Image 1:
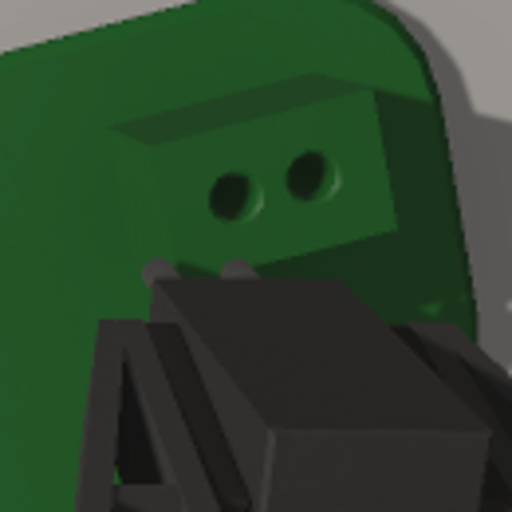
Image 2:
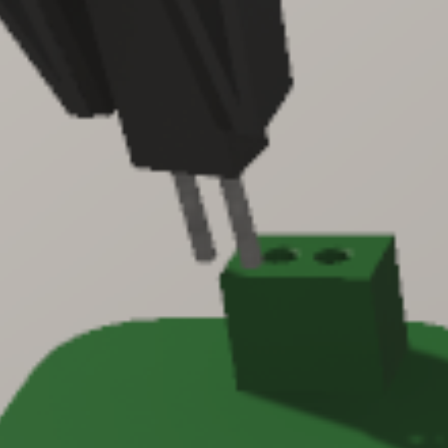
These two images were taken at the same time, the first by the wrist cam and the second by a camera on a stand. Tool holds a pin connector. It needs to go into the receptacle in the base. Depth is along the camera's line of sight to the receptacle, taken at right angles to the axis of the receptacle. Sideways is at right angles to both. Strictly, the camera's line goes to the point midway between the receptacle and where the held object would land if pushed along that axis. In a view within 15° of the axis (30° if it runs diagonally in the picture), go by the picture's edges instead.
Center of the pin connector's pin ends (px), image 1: (196, 273)
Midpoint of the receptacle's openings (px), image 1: (274, 188)
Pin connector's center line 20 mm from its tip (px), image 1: (280, 373)
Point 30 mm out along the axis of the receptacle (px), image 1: (448, 263)
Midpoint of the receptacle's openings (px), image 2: (307, 255)
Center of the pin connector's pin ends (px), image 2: (229, 260)
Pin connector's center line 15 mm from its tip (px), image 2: (191, 119)
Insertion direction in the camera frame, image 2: [0.06, 0.84, 0.54]
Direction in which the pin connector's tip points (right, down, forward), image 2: [0.13, 0.77, 0.62]
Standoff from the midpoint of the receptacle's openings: 1.3 mm
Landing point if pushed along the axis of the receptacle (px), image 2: (231, 272)
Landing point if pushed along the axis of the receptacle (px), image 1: (191, 269)
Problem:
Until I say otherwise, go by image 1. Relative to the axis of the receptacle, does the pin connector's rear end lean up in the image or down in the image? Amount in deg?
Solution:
7° down
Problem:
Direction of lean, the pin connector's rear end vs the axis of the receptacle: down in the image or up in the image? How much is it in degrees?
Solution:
7° down
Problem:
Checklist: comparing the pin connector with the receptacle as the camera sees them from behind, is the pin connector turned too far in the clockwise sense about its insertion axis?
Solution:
Yes
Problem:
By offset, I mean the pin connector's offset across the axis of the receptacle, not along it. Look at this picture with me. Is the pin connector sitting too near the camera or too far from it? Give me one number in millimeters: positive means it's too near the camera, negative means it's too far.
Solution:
+2.1 mm
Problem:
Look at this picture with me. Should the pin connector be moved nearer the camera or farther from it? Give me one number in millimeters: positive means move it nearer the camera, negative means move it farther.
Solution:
-2.1 mm
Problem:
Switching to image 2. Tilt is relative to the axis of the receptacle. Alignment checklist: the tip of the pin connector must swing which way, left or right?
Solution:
left
